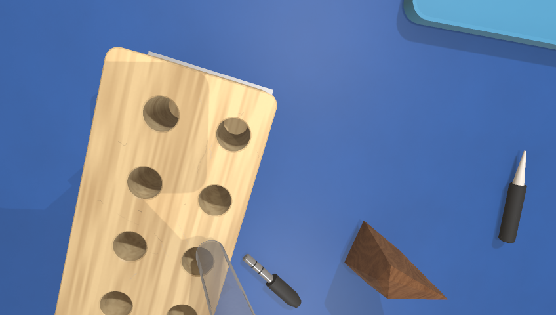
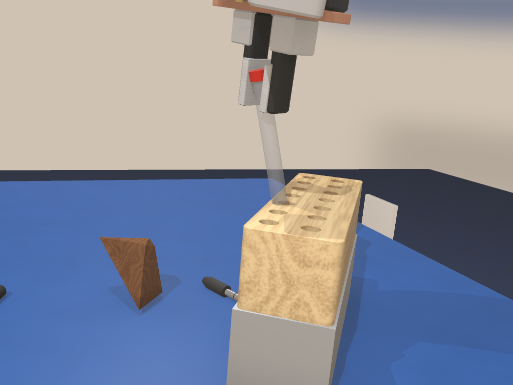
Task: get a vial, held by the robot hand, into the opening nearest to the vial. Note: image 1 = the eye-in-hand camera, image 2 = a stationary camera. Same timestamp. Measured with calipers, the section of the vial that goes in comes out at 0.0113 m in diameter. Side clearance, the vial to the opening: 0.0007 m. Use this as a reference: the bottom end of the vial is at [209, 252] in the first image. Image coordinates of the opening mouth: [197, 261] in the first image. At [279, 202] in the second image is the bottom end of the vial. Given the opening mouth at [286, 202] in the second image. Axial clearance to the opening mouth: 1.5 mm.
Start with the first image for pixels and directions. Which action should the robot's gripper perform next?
Tilt the vial's tail end 13° to the left and 8° away from the viewer, pivoting on its tip. Shift the vial 3.9 mm to the left and 5.7 mm away from the viewer. Then guide it straight in.
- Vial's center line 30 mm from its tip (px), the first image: [223, 291]
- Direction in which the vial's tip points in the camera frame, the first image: [-0.34, -0.14, 0.93]
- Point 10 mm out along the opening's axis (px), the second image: [287, 189]
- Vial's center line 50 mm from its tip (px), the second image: [269, 134]
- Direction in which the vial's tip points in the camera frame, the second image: [0.16, 0.94, 0.31]
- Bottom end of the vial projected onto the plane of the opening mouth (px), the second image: [279, 203]
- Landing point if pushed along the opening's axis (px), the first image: [210, 250]
